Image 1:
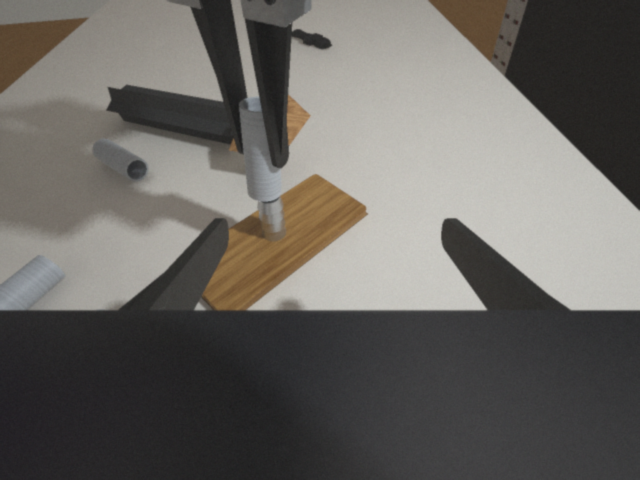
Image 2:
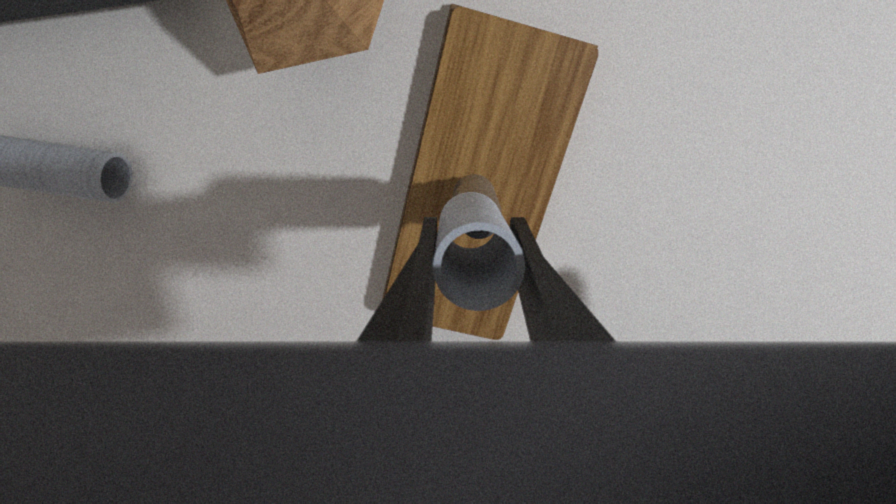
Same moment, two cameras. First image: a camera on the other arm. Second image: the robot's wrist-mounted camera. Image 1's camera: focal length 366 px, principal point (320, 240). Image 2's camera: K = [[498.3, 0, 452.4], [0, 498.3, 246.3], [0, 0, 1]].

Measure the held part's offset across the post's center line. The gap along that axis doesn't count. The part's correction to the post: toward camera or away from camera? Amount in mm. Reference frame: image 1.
Toward camera, 1.8 mm.
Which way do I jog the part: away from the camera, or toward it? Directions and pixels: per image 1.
toward
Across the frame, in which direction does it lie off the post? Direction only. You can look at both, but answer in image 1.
left
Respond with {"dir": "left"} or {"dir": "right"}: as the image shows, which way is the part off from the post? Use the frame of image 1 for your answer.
{"dir": "left"}
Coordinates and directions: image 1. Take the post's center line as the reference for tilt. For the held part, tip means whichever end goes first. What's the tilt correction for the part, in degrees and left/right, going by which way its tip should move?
4.3° right
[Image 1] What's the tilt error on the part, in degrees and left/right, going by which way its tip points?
4.3° left
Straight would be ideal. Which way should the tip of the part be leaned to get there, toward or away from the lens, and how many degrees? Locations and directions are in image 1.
Away from the lens, 6.5°
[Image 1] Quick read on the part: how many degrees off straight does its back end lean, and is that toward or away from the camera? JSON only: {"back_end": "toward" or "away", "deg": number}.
{"back_end": "away", "deg": 6.5}
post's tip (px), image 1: (269, 196)
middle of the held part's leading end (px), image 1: (264, 191)
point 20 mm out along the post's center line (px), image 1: (264, 166)
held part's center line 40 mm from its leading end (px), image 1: (260, 121)
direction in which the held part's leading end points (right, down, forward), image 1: [-0.05, 0.73, 0.68]
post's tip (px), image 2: (479, 220)
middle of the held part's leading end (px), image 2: (470, 222)
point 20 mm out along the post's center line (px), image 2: (484, 245)
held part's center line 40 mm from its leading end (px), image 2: (477, 257)
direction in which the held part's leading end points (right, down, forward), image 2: [0.00, -0.23, 0.97]
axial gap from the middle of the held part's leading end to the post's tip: 1.9 mm
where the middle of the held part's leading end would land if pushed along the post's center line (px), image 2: (470, 220)
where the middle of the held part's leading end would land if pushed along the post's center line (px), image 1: (265, 194)
